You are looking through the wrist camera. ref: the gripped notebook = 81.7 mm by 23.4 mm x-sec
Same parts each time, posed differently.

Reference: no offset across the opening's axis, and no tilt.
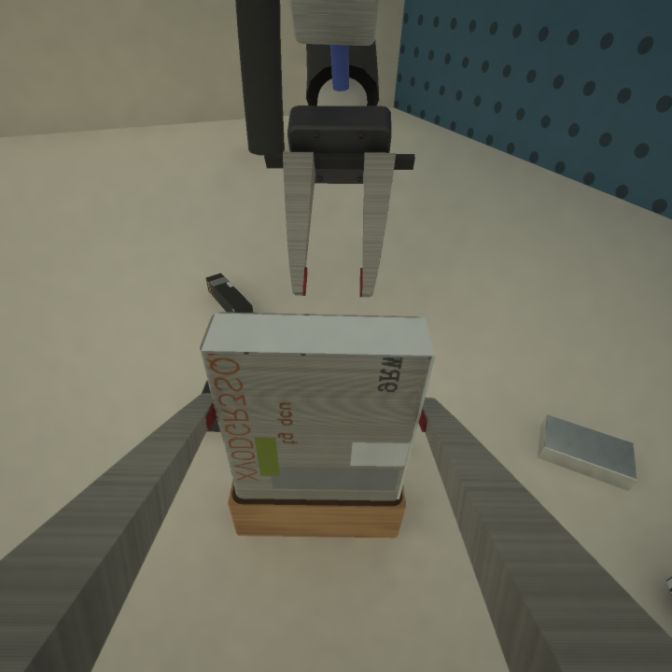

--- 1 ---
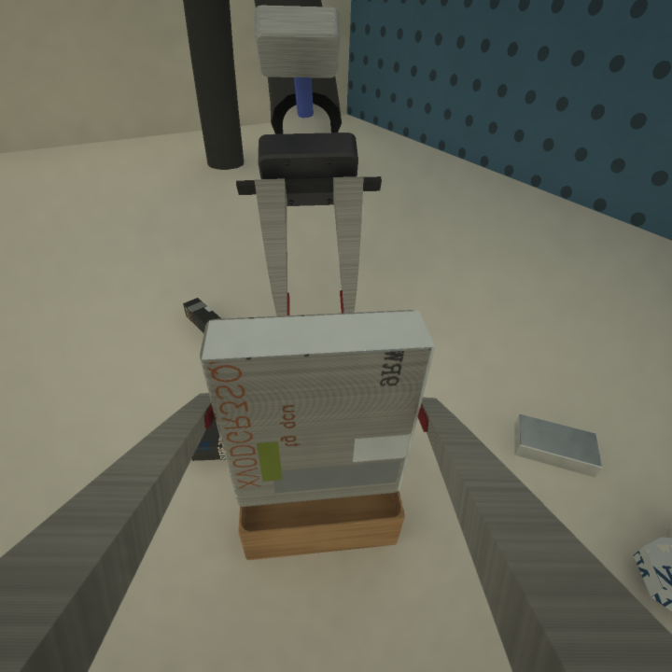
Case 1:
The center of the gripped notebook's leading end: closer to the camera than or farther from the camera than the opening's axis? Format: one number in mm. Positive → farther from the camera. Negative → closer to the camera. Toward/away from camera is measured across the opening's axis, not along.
0
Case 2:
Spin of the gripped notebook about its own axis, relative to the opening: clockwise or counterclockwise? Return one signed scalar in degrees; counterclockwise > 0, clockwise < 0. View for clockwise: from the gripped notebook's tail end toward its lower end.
0
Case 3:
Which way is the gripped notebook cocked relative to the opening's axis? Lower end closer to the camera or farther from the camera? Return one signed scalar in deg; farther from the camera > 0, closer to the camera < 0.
0
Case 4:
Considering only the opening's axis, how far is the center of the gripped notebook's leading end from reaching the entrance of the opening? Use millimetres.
22 mm

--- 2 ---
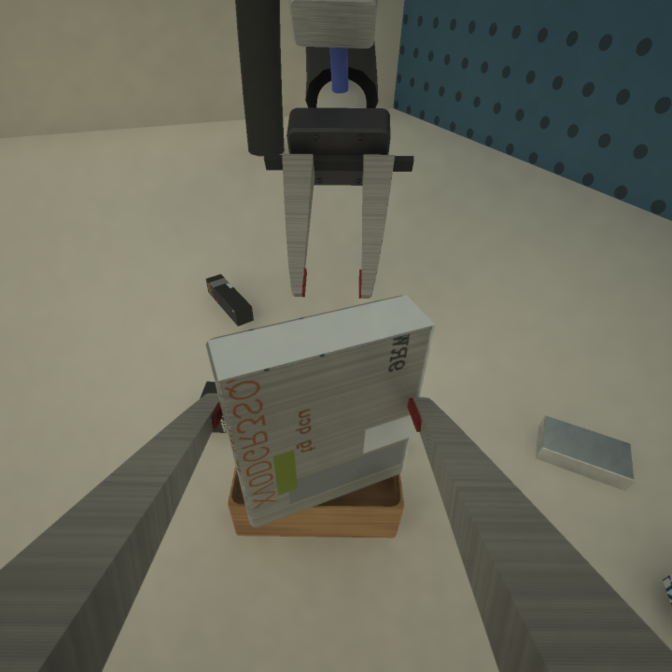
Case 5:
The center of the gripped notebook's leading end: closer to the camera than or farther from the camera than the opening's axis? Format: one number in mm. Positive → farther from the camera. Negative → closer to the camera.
-1
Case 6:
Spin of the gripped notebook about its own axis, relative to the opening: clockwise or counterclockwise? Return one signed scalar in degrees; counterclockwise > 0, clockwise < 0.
22
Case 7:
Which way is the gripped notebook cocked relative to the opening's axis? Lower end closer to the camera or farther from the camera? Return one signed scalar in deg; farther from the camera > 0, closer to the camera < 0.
-1
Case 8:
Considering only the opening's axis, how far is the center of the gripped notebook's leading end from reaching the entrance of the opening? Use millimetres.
3 mm
